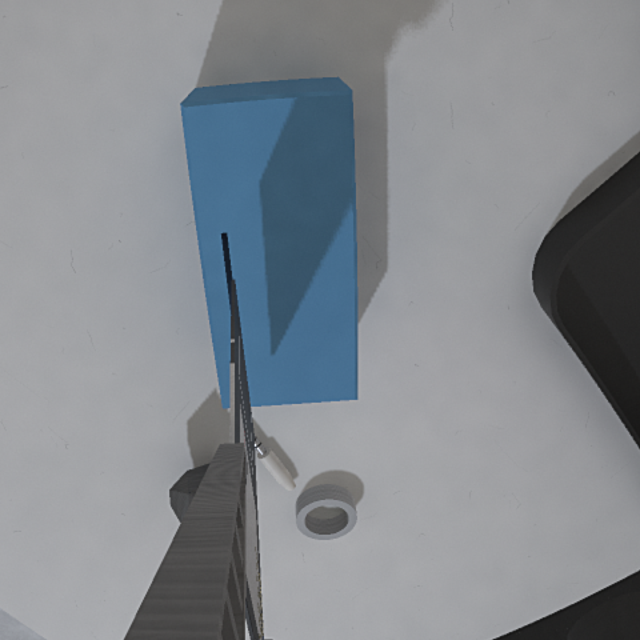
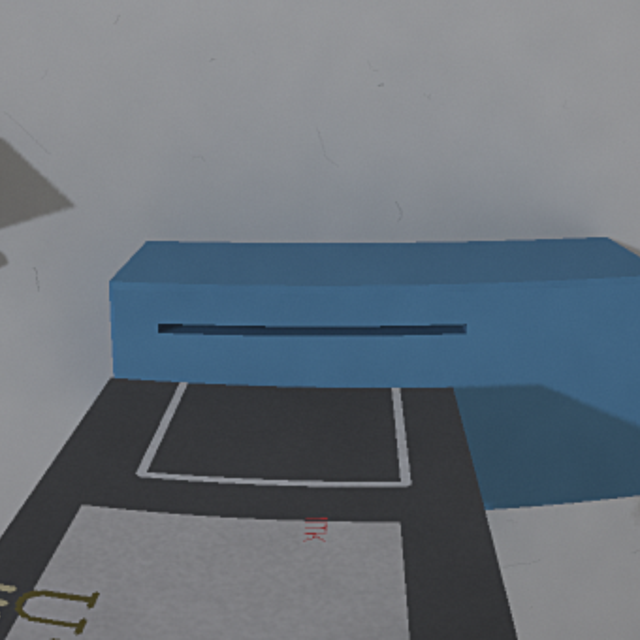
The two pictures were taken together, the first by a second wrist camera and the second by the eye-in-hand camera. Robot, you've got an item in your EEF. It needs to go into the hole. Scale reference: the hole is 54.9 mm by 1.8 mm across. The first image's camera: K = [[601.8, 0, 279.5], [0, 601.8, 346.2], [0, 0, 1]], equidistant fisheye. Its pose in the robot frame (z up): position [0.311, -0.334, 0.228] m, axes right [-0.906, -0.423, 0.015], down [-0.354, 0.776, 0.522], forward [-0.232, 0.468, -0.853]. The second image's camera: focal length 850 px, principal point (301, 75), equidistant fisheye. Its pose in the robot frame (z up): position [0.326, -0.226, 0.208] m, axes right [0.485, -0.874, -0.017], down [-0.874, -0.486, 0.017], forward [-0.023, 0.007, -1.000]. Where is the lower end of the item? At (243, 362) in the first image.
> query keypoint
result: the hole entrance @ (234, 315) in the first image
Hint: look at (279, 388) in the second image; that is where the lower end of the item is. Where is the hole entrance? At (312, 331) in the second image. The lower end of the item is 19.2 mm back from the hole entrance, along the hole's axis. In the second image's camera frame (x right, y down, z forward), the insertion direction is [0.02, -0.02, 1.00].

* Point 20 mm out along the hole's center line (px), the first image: (230, 349)
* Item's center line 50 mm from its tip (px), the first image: (246, 492)
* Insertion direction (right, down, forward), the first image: [-0.01, -0.52, 0.85]
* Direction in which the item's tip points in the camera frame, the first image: [-0.06, -0.55, 0.83]
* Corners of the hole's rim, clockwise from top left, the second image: (160, 323), (463, 324), (463, 333), (161, 333)
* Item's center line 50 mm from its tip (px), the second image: (238, 580)
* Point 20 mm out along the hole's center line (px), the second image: (311, 371)
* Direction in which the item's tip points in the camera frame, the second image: [0.06, -0.06, 1.00]
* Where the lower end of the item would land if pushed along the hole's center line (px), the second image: (283, 348)
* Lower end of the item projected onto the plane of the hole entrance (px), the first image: (246, 329)

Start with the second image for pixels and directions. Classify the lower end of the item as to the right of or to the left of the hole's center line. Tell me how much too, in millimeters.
Left, 4.8 mm

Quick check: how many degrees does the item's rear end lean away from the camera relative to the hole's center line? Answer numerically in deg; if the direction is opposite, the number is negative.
+3

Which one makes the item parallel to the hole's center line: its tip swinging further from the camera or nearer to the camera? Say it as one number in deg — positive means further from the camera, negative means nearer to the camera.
+3

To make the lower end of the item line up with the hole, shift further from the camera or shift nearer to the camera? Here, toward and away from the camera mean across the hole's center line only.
Nearer

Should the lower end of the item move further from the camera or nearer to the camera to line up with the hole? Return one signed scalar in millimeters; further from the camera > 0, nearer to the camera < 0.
-3.6

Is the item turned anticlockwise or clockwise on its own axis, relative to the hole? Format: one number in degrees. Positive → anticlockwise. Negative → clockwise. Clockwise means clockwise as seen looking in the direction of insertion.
0

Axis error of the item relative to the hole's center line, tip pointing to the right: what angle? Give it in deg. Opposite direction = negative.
+2

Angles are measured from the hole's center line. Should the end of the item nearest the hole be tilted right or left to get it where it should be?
left
